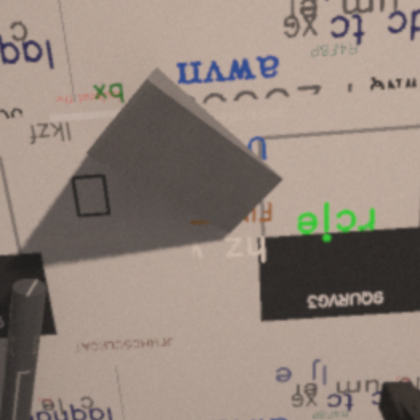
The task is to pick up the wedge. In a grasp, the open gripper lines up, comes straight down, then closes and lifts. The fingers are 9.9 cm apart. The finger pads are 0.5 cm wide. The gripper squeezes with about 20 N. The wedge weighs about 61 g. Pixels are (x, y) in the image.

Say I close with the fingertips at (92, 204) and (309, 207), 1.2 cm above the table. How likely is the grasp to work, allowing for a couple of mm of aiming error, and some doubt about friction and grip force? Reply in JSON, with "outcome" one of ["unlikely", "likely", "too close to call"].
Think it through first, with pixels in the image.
Way in: clear.
The fingers overlap it by 0.7 cm from their tips.
They meet a corner or a slope.
That's too steep for friction to hold.
Answer: {"outcome": "unlikely"}
